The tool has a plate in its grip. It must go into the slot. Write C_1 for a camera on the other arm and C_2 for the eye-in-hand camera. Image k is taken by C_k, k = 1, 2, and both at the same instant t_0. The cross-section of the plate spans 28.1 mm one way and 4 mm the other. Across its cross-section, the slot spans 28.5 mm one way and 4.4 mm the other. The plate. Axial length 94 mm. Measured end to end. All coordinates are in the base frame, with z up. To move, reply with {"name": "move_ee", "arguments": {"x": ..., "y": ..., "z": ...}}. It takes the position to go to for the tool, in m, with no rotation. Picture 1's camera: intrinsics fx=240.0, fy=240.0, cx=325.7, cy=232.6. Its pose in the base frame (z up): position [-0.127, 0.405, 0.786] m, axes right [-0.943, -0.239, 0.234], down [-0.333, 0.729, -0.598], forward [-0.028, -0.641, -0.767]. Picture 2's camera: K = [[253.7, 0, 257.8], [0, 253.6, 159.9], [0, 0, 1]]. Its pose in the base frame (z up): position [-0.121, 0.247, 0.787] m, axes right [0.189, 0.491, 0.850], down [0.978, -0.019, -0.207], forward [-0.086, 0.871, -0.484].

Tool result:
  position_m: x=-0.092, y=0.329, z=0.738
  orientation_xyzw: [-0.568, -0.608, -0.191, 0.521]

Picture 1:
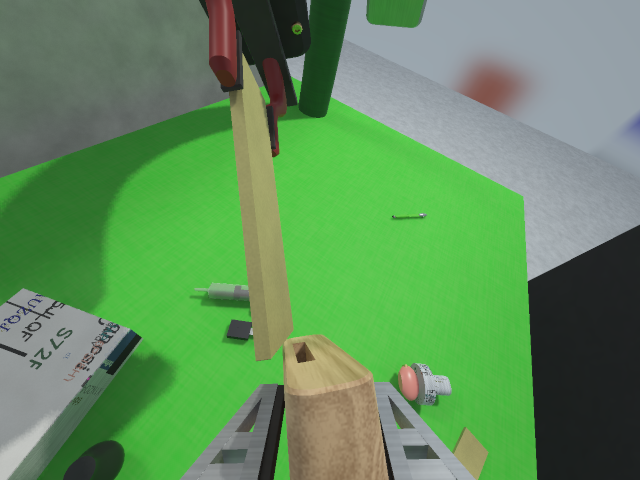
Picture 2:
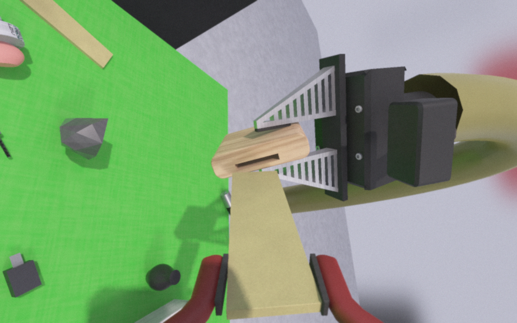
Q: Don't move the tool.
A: {"name": "move_ee", "arguments": {"x": -0.092, "y": 0.329, "z": 0.738}}
